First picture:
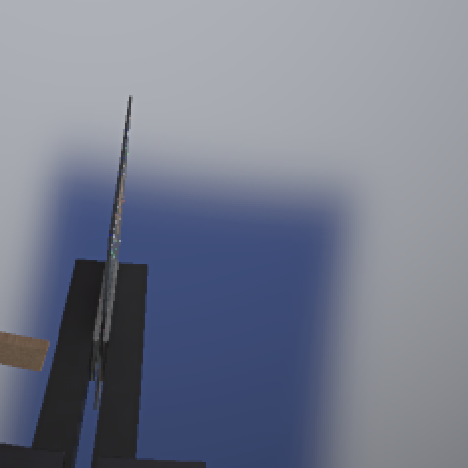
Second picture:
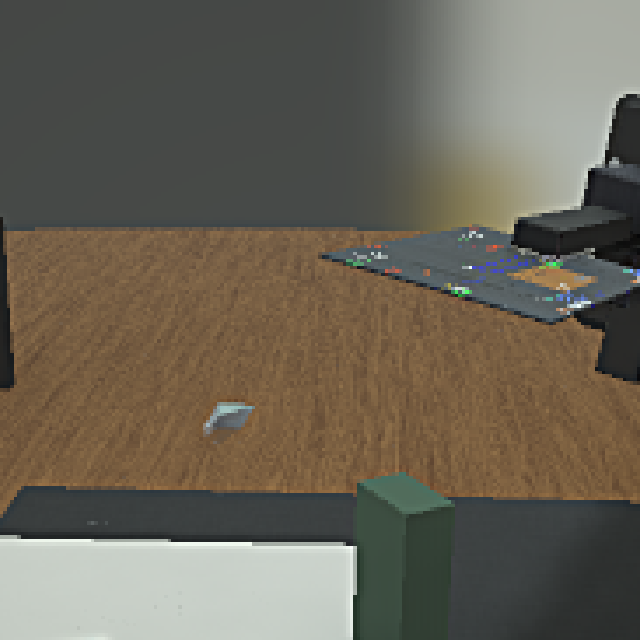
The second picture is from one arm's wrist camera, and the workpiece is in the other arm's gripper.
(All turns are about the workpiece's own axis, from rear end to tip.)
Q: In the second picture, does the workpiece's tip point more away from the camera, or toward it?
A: toward
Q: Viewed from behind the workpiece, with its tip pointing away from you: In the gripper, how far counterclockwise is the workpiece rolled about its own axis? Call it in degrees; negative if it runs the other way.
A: 0
